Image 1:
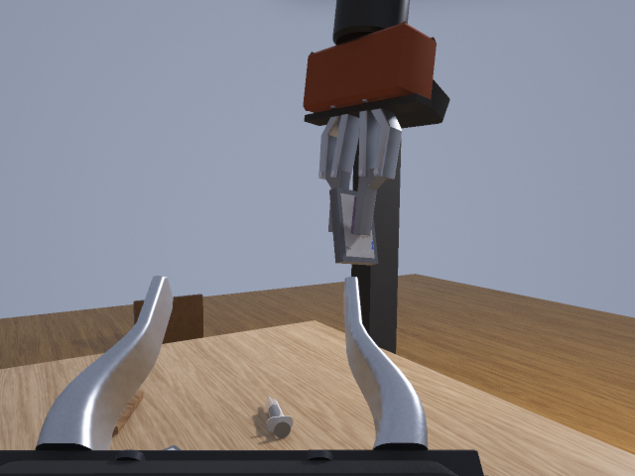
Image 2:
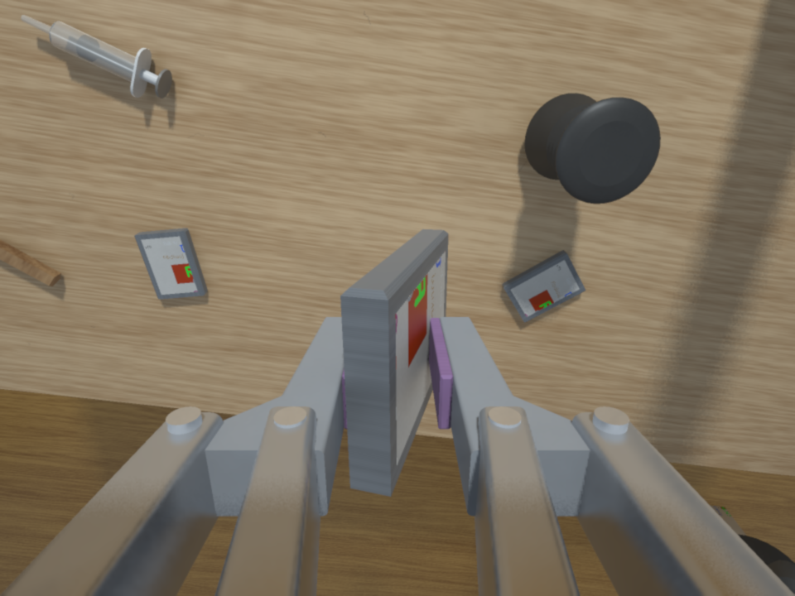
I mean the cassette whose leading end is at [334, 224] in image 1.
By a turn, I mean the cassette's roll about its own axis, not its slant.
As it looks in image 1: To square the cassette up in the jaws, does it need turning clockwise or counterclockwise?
Clockwise
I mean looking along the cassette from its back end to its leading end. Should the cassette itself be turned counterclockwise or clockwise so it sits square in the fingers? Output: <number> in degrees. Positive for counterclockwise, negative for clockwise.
16
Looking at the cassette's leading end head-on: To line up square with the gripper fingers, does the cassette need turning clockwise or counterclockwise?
Clockwise
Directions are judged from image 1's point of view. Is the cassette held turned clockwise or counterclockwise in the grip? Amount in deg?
Counterclockwise, 16°
